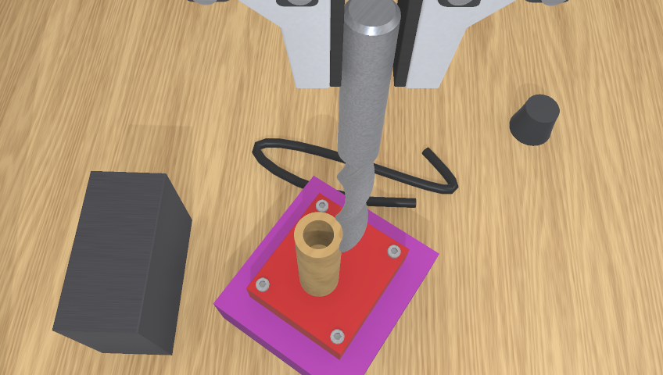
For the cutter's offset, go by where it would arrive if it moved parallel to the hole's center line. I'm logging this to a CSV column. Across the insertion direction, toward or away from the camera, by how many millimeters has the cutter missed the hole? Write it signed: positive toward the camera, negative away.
4
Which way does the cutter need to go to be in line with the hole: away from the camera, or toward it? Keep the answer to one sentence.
It needs to go away from the camera.
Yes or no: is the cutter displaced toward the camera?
Yes
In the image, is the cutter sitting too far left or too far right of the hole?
Right
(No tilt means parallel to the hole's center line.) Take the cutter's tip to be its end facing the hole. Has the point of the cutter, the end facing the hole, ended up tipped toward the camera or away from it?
Toward the camera
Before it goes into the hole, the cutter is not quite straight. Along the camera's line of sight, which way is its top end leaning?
Away from the camera
